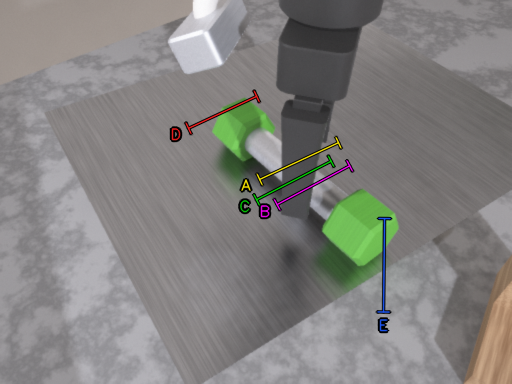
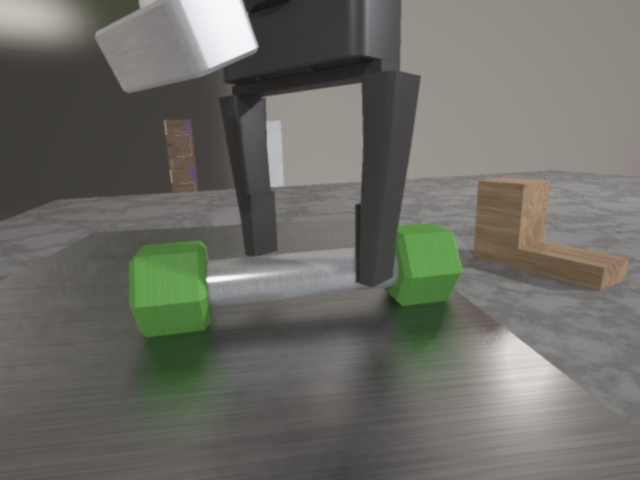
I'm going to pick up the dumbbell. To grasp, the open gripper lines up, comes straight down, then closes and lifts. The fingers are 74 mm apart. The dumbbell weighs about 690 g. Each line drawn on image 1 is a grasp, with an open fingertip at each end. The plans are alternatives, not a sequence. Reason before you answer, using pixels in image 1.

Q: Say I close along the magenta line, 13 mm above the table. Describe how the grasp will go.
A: Open fingertips: (277, 204) and (349, 165)
Way in: clear.
The fingers overlap it by 19 mm from their tips.
Width at the pads: 25 mm
Once gripped, the pads press on it head-on.
Weight: about 690 g
Center of mass: (296, 173), 12 mm horizontally from the middle of where it's gripped
The pads can hold that.
Answer: It's held firmly, and lifts cleanly.

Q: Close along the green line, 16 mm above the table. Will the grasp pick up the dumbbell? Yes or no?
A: Open fingertips: (256, 199) and (331, 161)
Way in: clear.
The fingers overlap it by 16 mm from their tips.
Width at the pads: 24 mm
Once gripped, the pads press on it head-on.
Weight: about 690 g
Center of mass: (296, 173), 2 mm horizontally from the middle of where it's gripped
The pads can hold that.
Answer: Yes
